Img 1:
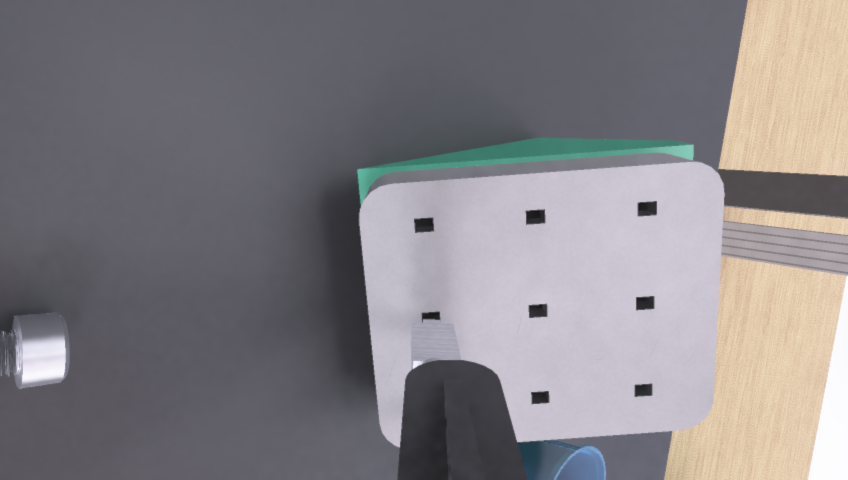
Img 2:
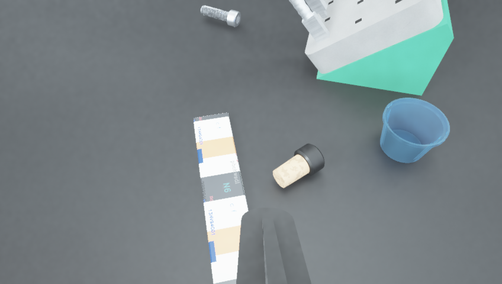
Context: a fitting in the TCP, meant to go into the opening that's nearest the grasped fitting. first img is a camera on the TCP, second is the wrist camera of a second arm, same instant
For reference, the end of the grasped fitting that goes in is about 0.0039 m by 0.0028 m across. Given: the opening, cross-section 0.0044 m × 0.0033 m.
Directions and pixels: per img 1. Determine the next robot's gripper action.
Twist the fitting 7° counterclockwise, as seen from its tail end. Then slide it straight in.
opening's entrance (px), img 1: (431, 318)
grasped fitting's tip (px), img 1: (430, 323)
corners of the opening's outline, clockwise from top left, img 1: (421, 312), (439, 311), (440, 324), (422, 325)
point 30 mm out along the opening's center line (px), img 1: (435, 378)
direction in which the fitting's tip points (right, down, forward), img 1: [-0.04, -0.25, 0.97]
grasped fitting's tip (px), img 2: (325, 16)
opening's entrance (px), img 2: (327, 19)
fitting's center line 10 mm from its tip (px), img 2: (318, 5)
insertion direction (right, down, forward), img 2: [0.64, 0.58, 0.51]
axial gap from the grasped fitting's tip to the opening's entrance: 2.6 mm
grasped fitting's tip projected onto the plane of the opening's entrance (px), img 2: (327, 19)
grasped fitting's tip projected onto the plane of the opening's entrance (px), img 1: (430, 319)
